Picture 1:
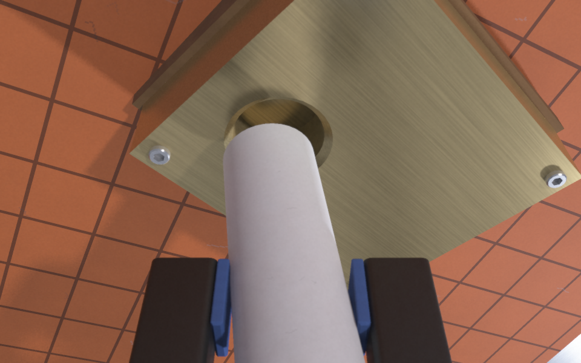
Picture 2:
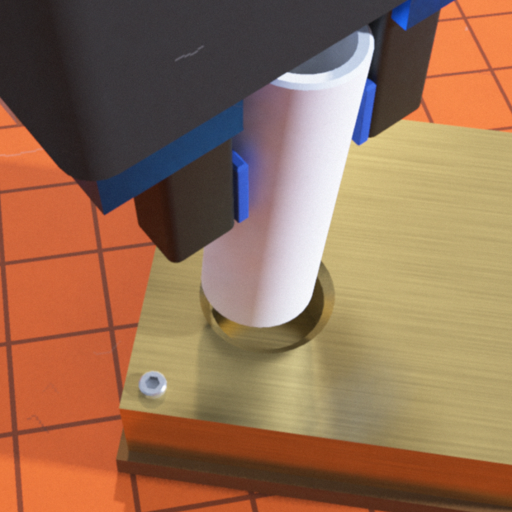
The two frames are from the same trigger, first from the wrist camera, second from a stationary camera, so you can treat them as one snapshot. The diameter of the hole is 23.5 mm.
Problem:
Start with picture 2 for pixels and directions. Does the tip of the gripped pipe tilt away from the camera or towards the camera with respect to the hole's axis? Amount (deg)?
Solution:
Towards, 4.0°
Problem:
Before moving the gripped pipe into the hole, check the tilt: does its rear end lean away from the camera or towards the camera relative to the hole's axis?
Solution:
Away
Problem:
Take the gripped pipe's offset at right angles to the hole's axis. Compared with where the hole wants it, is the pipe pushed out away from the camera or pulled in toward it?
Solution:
Pulled in
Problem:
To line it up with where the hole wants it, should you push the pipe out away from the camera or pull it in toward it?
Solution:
Push out
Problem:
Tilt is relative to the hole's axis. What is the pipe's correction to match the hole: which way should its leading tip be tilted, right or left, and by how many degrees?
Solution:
Right, 4.1 degrees
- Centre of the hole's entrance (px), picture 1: (278, 142)
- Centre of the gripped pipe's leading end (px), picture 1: (268, 160)
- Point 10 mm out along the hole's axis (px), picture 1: (278, 168)
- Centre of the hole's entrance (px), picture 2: (267, 293)
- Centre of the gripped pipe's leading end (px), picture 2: (257, 279)
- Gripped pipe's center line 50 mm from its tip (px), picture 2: (288, 97)
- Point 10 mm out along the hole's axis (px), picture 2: (268, 267)
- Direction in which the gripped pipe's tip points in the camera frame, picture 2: [-0.08, 0.57, 0.82]
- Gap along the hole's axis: 7 mm
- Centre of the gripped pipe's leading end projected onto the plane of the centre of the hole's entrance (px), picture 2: (256, 298)
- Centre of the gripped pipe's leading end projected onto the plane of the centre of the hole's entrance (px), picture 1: (268, 141)
